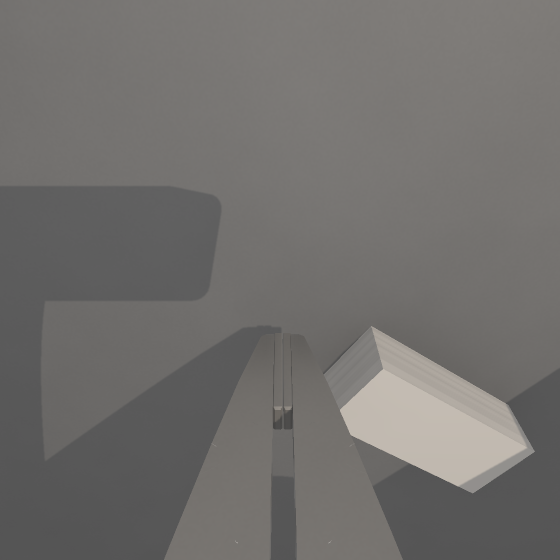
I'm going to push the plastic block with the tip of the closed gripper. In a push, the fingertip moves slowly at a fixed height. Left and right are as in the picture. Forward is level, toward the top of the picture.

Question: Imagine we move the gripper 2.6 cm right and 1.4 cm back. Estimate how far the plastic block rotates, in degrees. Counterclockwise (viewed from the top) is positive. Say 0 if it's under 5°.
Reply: 0

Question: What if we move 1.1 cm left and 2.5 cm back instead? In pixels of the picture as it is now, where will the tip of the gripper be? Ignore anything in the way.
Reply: (246, 406)

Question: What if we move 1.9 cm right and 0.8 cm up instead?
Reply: (355, 361)
